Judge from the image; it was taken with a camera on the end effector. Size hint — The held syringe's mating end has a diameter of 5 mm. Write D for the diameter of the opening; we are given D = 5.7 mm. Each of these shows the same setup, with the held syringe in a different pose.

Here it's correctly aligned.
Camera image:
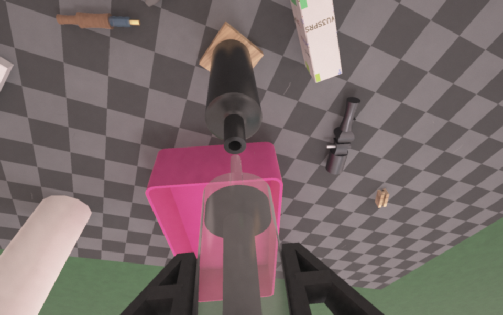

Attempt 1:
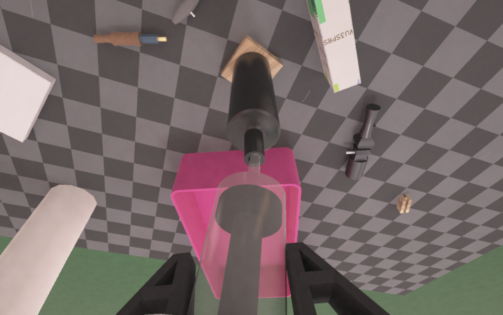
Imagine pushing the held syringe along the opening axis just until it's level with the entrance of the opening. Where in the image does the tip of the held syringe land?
(254, 141)

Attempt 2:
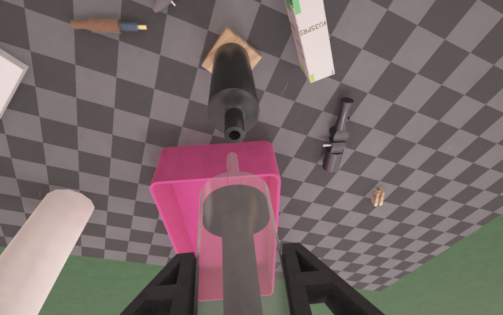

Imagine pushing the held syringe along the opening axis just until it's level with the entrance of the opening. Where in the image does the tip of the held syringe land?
(231, 128)

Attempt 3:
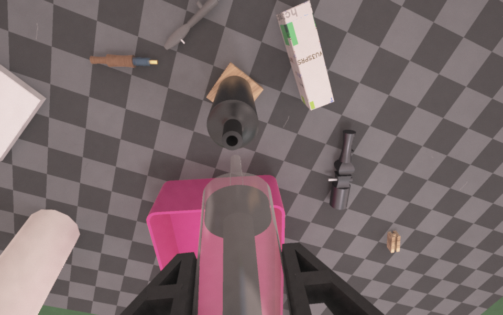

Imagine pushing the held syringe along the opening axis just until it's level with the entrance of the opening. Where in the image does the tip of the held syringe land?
(235, 141)

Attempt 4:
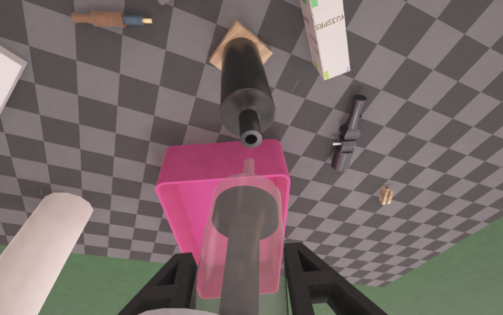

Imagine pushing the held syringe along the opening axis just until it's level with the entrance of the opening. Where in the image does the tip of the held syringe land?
(247, 142)

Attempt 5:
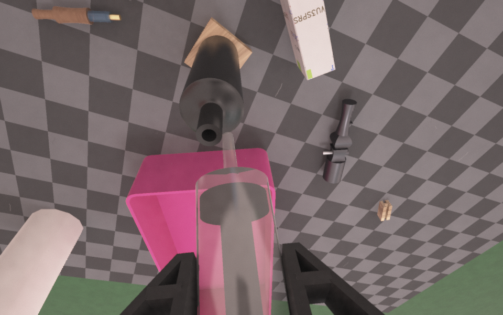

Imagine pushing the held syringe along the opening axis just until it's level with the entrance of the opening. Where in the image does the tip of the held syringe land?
(227, 133)

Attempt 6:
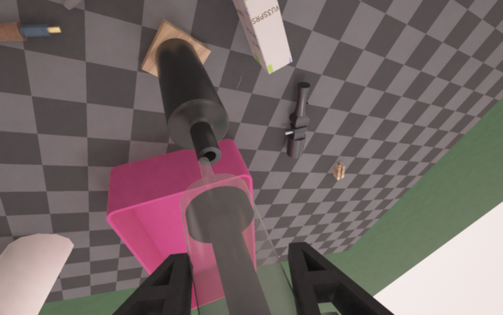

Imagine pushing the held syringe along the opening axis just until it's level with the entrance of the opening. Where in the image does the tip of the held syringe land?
(202, 158)

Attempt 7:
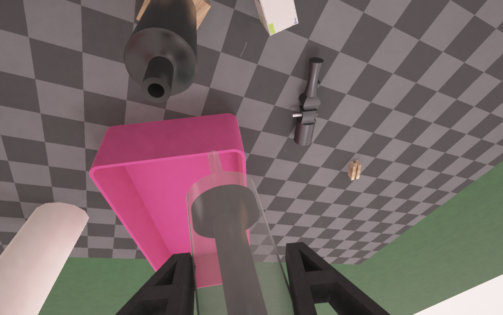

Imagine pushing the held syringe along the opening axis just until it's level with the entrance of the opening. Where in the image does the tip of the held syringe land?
(211, 139)
